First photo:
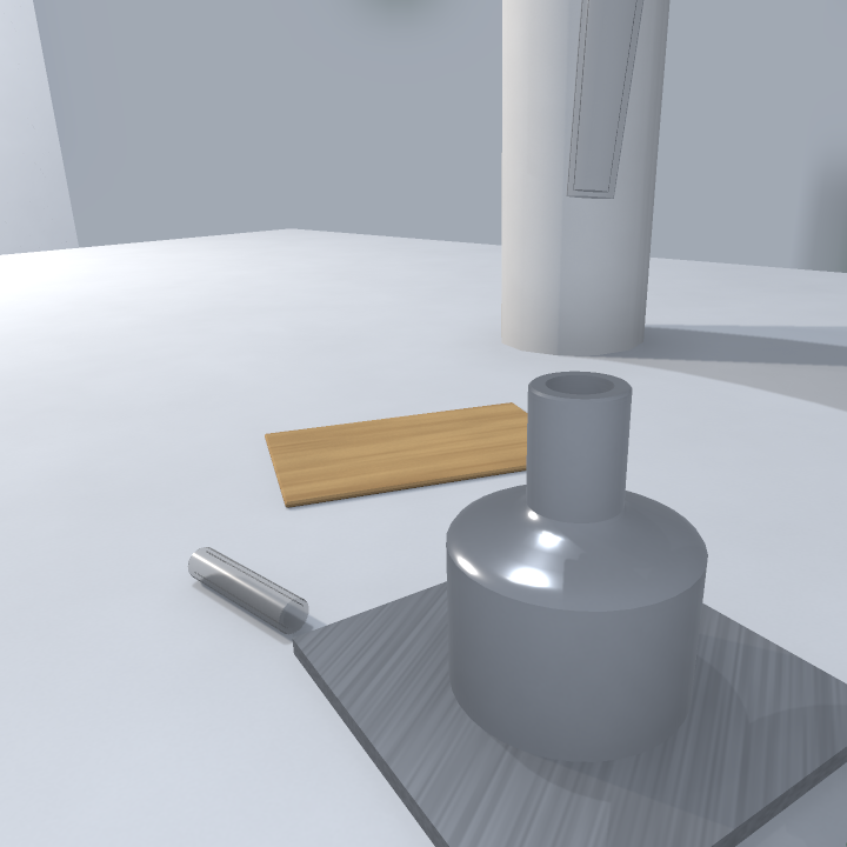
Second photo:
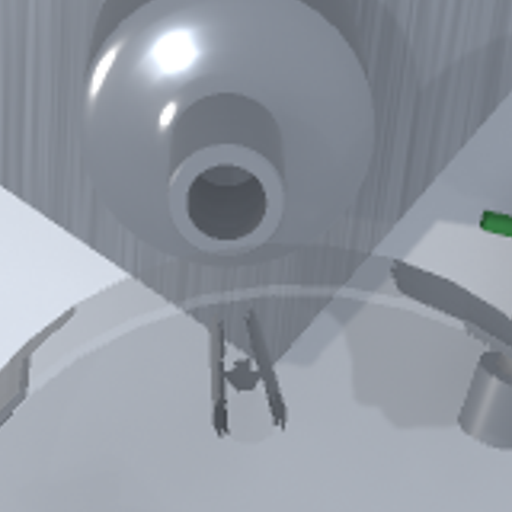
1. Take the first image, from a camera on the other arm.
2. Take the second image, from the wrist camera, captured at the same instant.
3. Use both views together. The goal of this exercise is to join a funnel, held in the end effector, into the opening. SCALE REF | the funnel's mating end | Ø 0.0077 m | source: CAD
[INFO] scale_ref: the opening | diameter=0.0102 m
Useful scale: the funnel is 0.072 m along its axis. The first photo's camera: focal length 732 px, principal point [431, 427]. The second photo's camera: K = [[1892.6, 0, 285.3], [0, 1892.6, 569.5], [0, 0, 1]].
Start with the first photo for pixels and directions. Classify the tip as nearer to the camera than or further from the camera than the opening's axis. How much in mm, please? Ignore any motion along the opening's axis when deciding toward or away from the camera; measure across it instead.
Nearer, 4.6 mm

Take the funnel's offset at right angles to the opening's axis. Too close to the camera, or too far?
Too close.

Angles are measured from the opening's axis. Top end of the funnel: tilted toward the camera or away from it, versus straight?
Away

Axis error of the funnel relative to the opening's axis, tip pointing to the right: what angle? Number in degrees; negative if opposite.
-4.1

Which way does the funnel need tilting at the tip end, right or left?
Right

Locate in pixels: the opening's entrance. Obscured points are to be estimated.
[579, 384]

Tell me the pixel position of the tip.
[590, 197]

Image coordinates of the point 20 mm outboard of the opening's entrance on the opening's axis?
[585, 246]

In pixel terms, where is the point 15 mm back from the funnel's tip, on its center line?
[604, 72]

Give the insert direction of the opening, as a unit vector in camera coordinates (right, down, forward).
[0.03, 0.94, 0.34]

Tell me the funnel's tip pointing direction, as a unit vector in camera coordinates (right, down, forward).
[-0.06, 0.96, 0.27]

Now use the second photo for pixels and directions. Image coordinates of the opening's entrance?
[226, 203]

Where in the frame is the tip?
[235, 329]

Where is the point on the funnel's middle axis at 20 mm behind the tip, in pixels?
[246, 395]

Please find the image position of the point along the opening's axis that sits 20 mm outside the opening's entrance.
[226, 269]

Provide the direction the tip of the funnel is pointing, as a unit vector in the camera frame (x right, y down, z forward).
[-0.08, -0.46, 0.88]

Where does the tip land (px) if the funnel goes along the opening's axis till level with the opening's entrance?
[234, 236]

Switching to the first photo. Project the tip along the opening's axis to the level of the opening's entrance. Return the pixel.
[581, 393]
